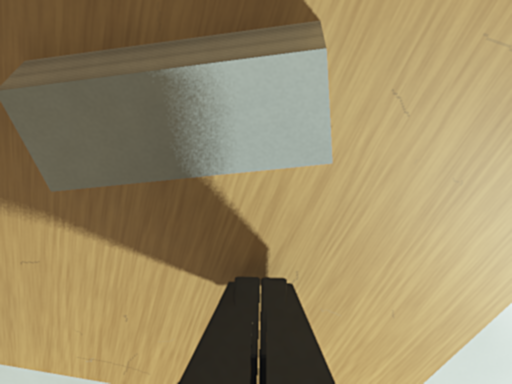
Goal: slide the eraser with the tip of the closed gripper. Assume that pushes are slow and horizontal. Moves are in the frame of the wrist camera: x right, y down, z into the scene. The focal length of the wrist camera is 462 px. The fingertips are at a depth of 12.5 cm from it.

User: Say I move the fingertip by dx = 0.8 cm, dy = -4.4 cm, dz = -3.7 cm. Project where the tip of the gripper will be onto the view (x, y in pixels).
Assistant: (305, 106)

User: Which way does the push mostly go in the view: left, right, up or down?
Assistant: up

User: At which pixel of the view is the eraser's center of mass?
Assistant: (177, 111)

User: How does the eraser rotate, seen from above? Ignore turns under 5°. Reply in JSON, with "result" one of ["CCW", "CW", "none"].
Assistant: {"result": "CCW"}
